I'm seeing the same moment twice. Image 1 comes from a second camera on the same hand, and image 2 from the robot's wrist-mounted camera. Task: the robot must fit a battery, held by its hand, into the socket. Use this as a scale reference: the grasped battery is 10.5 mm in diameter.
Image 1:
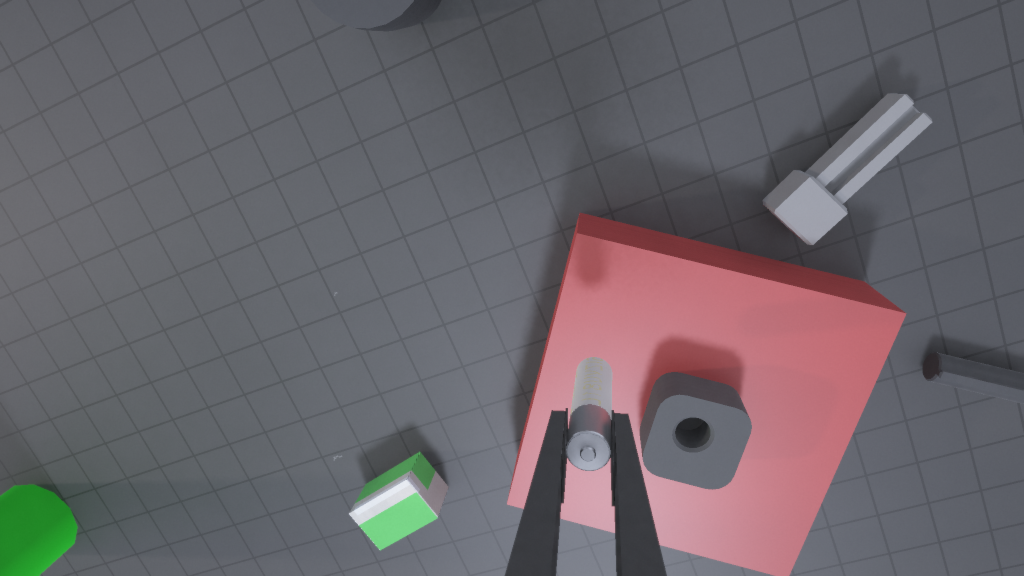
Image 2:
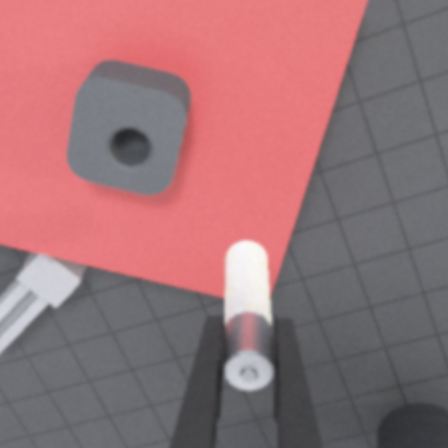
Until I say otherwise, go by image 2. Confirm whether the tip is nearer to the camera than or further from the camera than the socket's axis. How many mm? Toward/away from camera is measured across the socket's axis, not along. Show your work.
Image 2: tip at (246,258), socket at (129,149)
Image 1: tip at (594,373), socket at (693,434)
Let g be the gap along the axis, d the offset away from image 2's camera, and s the offset to the right in image 2
s ≈ 35.6 mm
In image 2 it looks 14.7 mm out along the axis: 0.42 g + 0.88 d - 0.2 s = 14.7
In image 1 it looks -22.7 mm out along the axis: 0.51 g - 0.76 d - 0.4 s = -22.7
Solving: g = 11.9 mm, d = 19.1 mm
Final answer: 19.1 mm further
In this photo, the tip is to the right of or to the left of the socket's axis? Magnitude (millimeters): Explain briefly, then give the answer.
Tip at (246,258), socket at (129,149)
Gap along the axis ≈ 11.6 mm
Pushed straight in, it lands at (247,235)
Its miss has a component of 132.1 px to the right
Scale that way ≈ 3.71 px/mm
Offset = 132.1 / 3.71 = 35.6 mm
Final answer: 35.6 mm right
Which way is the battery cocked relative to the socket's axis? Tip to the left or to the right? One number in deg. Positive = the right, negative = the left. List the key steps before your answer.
Tip at (246,258)
30 mm back along its center line: (248,329)
If it were straight, that would be at (244,328)
The difference has a component of 4.0 px to the right
At about 4.49 px/mm, that's 4.0 / 4.49 = 0.9 mm
Its rear end leans asin(0.9 / 30) = 2° that way, so its tip points to the left
Final answer: -2
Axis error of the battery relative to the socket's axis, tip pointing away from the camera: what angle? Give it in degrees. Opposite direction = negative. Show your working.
Tip at (246,258)
30 mm back along its center line: (248,329)
If it were straight, that would be at (244,328)
The difference has a component of 0.8 px further from the camera
At about 3.66 px/mm, that's 0.8 / 3.66 = 0.2 mm
Its rear end leans asin(0.2 / 30) = 0° that way
Final answer: 0
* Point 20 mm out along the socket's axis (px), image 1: (702,470)
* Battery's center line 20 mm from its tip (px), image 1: (591,404)
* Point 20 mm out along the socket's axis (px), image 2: (116,181)
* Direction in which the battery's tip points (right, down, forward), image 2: [0.09, -0.44, 0.89]
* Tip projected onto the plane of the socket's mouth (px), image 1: (594,357)
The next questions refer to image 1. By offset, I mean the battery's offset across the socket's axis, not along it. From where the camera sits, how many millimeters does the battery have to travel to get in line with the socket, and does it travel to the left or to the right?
26.6 mm, to the right
